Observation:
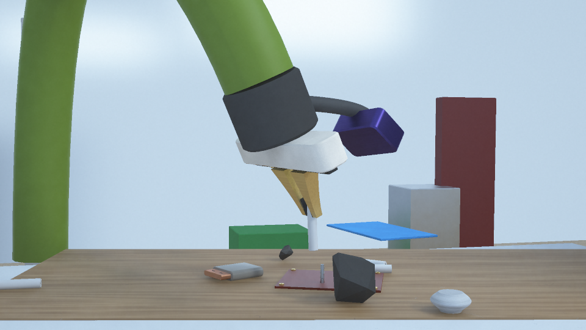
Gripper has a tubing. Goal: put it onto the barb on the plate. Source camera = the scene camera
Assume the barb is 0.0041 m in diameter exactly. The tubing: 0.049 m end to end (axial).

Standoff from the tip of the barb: 14.4 mm
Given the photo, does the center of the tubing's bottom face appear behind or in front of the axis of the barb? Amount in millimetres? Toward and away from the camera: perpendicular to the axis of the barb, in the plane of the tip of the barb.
Hard to tell from this view: probably between 17.0 mm in front and 3.0 mm behind. I'd look again from closer, or from another side.
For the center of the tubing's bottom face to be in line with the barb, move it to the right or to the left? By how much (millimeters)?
Right, 8.4 mm
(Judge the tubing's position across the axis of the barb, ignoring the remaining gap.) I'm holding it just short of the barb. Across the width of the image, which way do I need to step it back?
To the right.
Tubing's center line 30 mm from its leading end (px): [312, 217]
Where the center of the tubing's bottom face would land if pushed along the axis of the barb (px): [313, 265]
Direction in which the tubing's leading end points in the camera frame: [0.04, 1.00, -0.01]
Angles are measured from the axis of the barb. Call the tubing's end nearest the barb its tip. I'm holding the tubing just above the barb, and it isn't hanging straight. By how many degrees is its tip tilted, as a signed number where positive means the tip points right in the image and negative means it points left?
3°
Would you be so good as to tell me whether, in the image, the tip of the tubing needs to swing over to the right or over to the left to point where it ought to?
It needs to swing 3° over to the left.
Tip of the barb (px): [322, 264]
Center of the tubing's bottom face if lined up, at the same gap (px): [322, 249]
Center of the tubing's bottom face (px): [313, 250]
